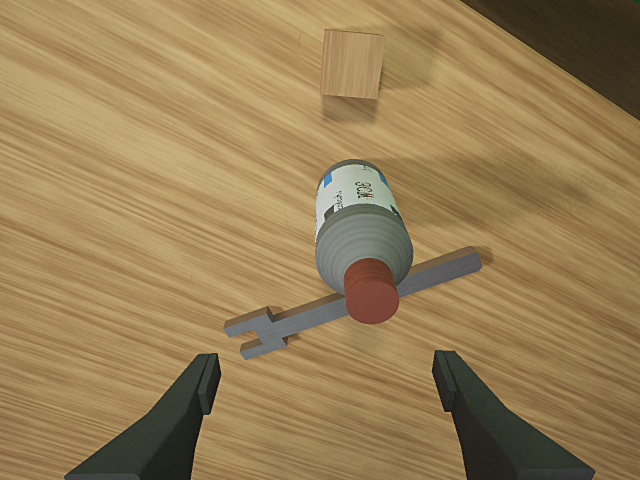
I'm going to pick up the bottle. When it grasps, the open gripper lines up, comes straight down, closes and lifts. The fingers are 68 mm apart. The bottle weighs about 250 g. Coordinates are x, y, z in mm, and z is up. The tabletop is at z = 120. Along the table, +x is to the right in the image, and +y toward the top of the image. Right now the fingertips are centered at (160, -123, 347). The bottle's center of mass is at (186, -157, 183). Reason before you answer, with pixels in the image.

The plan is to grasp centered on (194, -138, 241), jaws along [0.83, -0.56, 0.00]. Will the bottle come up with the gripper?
Open fingertips: (334, 211) and (428, 270)
Their height above the table: 121 mm
Way in: clear.
The fingers overlap it by 5 mm from their tips.
They meet a corner or a slope.
That's too steep for friction to hold.
Answer: No.
